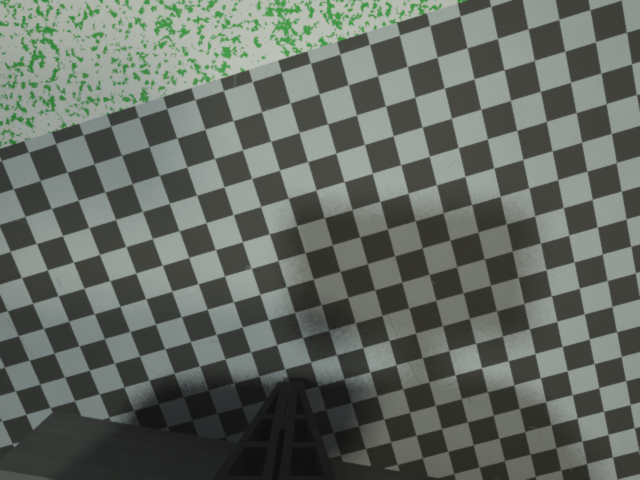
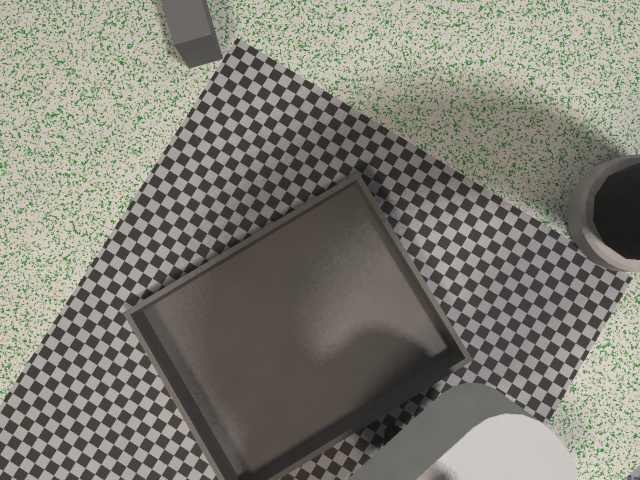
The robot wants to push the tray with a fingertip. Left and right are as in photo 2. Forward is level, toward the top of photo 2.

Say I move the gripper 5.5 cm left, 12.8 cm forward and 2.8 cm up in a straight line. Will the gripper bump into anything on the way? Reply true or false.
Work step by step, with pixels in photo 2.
Path of the gripper's tip: [393, 432] to [321, 265]
Height above the table: 0.6 cm to 3.4 cm
After 1.6 cm, a finger hits the tray at [391, 408].
Answer: true
